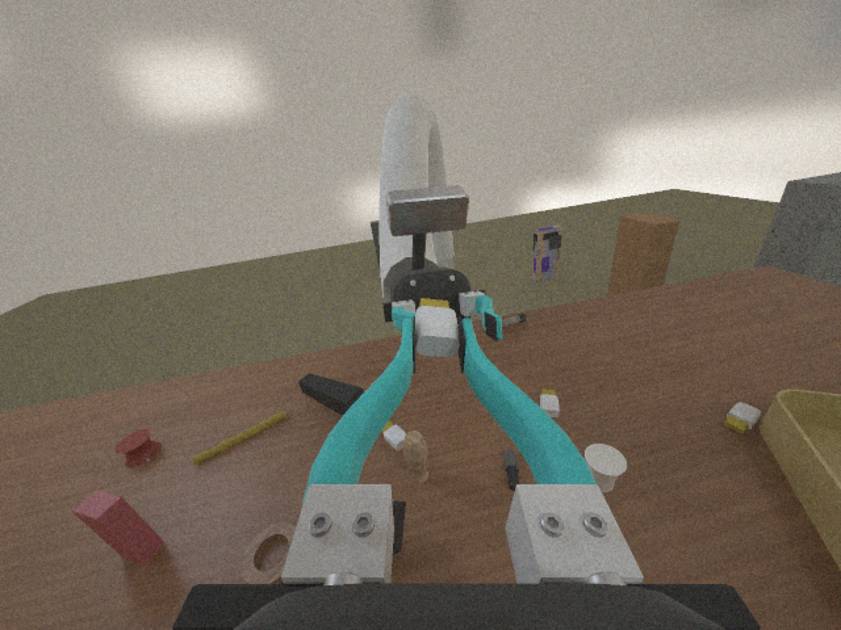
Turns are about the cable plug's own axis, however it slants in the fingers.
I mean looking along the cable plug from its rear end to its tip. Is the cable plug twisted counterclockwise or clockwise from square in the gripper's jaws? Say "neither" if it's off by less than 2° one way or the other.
Clockwise

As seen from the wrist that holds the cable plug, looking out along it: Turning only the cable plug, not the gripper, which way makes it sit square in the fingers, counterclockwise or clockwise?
Counterclockwise
